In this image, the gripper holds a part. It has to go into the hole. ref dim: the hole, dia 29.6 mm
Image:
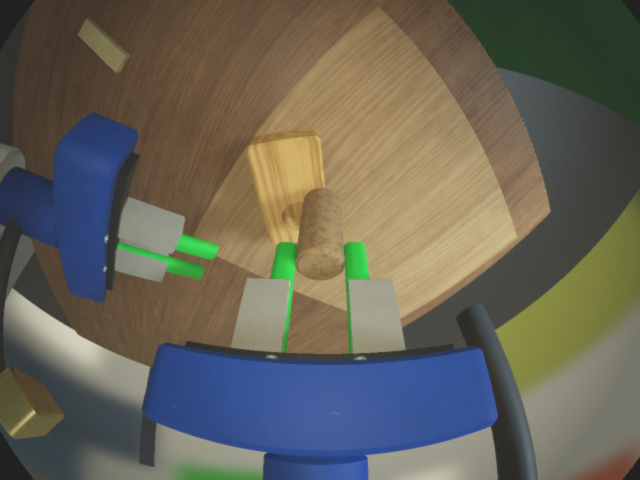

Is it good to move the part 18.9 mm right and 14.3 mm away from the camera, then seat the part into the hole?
Not yet. That move goes the wrong way. Swing the part's back end 6 degrees right, pivoting on its leading end. Shift the part 18.9 mm left and 14.3 mm away from the camera. Then guide it straight in.
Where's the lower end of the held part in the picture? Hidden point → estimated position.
(322, 202)
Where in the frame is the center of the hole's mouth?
(299, 216)
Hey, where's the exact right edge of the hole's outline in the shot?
(317, 215)
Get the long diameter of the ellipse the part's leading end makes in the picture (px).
32 px
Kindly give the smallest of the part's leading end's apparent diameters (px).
26 px
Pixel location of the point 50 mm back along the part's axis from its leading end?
(320, 247)
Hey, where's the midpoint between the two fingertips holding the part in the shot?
(320, 246)
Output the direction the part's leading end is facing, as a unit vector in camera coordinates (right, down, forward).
[0.00, -0.69, 0.72]
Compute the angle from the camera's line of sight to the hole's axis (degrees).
37 degrees
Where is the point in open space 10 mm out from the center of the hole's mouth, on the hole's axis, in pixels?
(300, 224)
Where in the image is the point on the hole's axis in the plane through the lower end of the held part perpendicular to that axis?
(299, 218)
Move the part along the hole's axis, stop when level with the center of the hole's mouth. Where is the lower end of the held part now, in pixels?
(321, 200)
